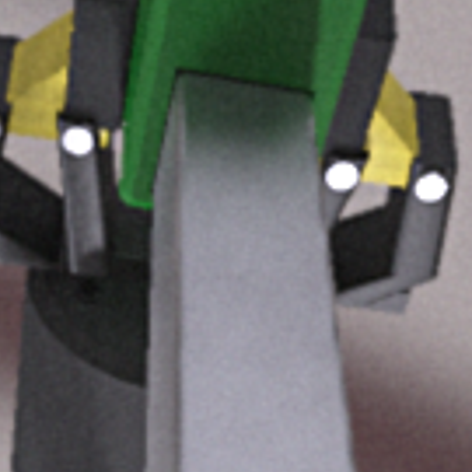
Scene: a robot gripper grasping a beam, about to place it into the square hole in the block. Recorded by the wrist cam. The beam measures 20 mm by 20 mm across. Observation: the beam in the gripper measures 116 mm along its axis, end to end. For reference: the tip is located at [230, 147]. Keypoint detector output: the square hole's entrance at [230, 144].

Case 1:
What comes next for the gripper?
It's lined up and straight, so push it straight in.
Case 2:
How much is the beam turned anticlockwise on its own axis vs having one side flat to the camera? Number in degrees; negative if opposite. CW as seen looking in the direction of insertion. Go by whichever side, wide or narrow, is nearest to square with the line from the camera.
-15
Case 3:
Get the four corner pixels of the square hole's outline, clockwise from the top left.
[176, 66], [316, 91], [280, 215], [150, 194]
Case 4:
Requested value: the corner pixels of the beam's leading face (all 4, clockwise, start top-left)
[177, 72], [314, 95], [280, 217], [152, 196]
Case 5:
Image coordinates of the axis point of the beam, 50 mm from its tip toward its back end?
[239, 354]
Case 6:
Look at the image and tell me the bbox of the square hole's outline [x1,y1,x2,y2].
[150, 66, 316, 215]
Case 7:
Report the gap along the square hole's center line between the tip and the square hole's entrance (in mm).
1.1 mm
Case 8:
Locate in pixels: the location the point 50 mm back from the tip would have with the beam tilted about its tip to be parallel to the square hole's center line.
[237, 354]
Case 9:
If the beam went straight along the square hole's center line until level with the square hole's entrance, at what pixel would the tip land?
[230, 144]
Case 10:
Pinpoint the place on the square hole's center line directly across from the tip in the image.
[230, 147]
